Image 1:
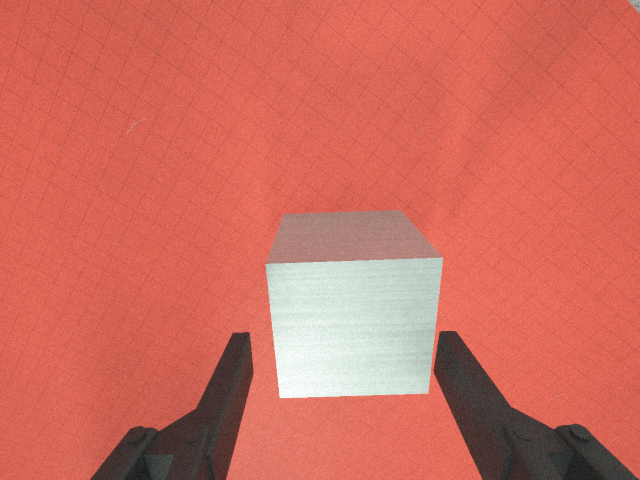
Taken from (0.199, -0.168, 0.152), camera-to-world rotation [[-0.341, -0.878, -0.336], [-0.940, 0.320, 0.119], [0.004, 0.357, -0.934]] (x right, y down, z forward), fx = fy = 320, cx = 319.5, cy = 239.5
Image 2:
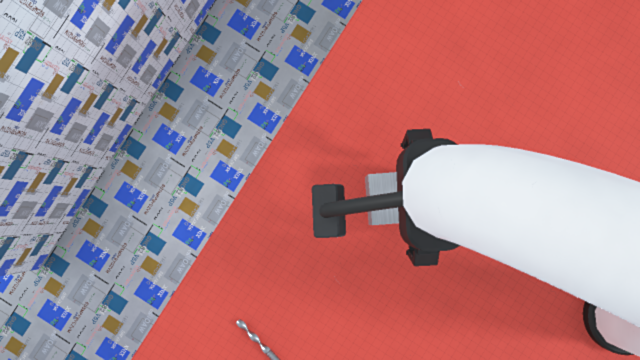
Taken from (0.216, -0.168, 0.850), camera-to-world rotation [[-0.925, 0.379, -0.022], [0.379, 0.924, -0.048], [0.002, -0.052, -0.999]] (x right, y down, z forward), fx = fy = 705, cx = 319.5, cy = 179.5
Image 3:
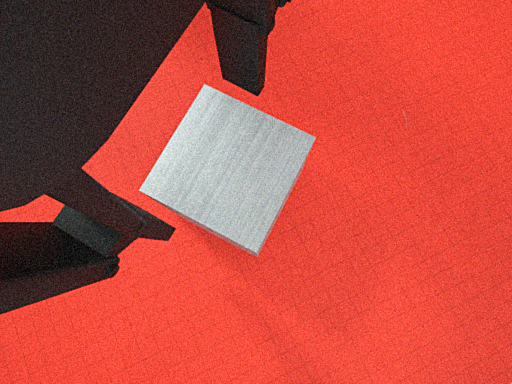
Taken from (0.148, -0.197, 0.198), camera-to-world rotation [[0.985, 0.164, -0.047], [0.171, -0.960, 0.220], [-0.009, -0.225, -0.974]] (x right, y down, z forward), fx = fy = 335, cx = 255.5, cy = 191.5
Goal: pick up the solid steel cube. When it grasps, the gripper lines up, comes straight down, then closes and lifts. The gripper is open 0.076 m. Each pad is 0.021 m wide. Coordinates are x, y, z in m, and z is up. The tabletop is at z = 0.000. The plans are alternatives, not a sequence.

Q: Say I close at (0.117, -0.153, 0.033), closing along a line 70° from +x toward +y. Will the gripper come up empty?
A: No

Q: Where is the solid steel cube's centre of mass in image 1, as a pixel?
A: (347, 293)

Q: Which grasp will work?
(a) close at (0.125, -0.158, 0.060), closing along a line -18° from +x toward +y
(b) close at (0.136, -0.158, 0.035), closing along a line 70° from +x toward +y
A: (b)

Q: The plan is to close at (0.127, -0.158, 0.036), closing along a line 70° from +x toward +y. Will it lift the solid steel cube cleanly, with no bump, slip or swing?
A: Yes

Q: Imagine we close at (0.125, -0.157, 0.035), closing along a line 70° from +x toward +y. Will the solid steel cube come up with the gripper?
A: Yes.
